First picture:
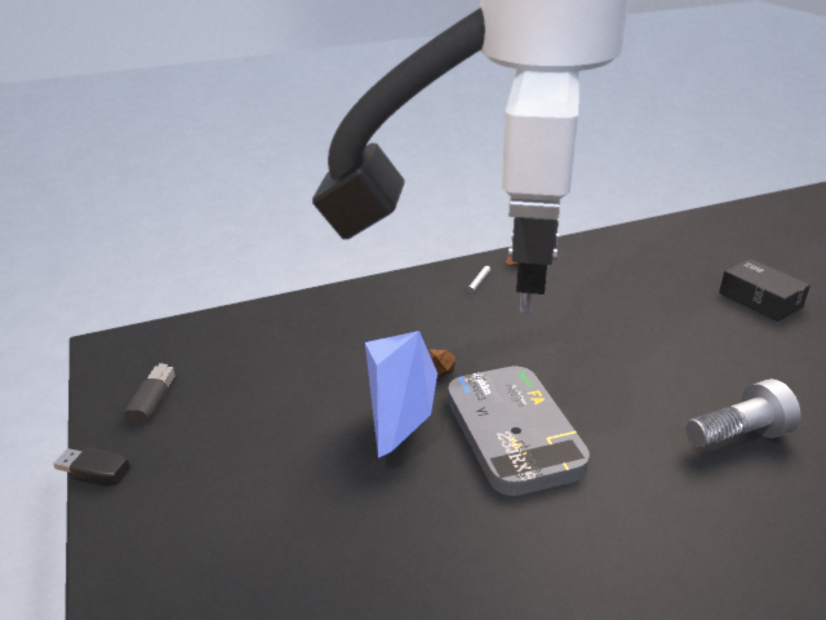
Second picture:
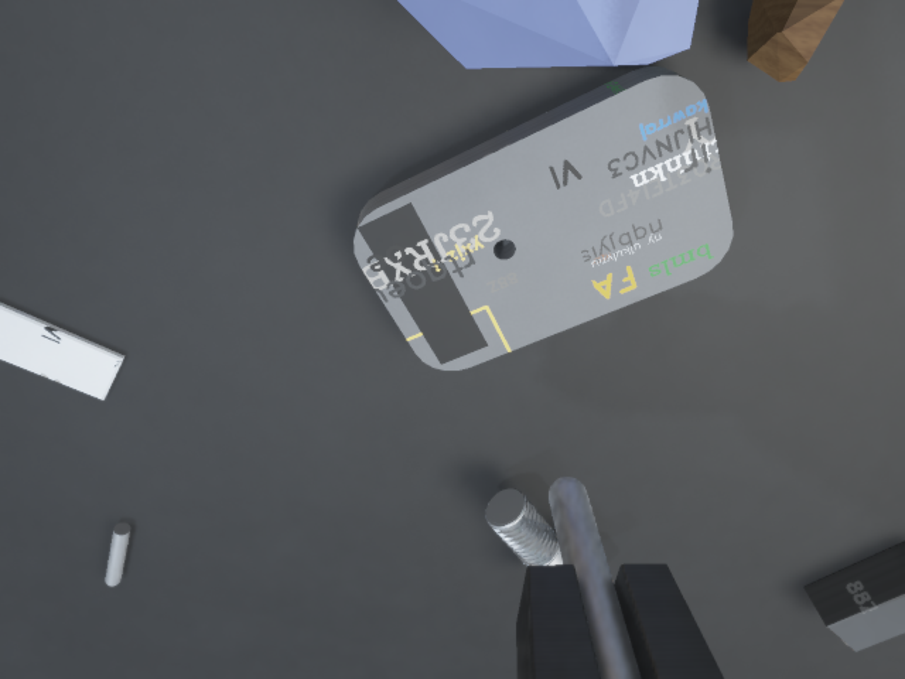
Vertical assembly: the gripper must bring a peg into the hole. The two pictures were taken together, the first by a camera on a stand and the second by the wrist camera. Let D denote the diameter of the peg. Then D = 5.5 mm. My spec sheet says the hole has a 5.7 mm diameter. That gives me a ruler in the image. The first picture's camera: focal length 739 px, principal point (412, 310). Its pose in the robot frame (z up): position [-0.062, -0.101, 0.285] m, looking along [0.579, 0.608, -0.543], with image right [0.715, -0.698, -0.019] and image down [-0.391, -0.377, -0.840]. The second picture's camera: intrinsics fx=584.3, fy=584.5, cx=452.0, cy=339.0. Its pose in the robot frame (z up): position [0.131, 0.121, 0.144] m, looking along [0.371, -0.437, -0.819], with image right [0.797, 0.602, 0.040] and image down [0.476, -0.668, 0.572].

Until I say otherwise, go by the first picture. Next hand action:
It's lined up and straight, so slide it straight in.
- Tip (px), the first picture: (524, 313)
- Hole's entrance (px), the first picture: (516, 430)
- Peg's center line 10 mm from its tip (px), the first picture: (526, 296)
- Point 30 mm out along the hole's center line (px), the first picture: (519, 387)
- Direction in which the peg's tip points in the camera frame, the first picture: [0.02, 0.84, 0.54]
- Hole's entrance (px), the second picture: (504, 249)
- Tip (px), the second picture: (564, 481)
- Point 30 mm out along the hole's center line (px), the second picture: (520, 313)
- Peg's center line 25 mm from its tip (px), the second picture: (608, 654)
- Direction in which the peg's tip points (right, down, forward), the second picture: [-0.04, -0.57, 0.82]
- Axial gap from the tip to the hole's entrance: 76.0 mm
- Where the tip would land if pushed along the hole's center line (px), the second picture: (504, 249)
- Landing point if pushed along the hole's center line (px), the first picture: (516, 430)
